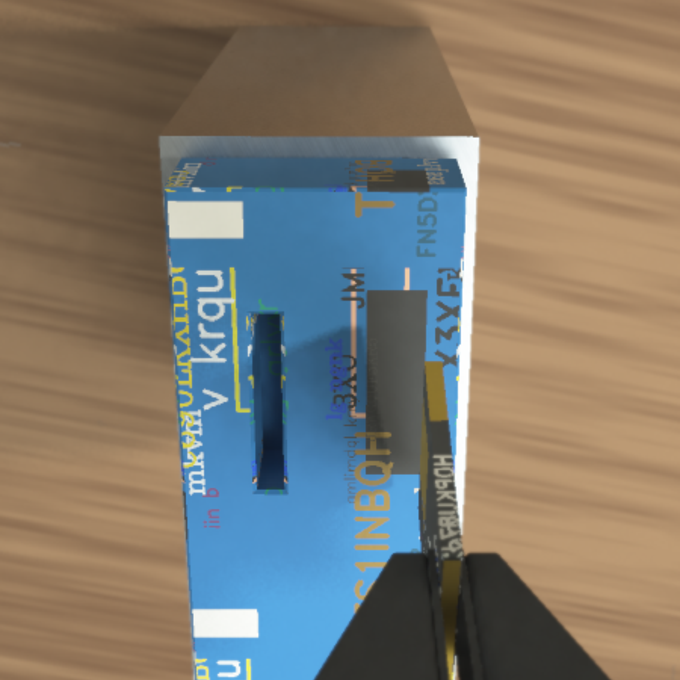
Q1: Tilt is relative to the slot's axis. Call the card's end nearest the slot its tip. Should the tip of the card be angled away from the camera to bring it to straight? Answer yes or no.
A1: yes
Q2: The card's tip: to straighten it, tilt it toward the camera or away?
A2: Away, by 14°.
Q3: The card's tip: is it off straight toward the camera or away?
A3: Toward, by 14°.
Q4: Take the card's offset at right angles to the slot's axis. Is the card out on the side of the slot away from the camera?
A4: No
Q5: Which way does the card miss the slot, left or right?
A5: right
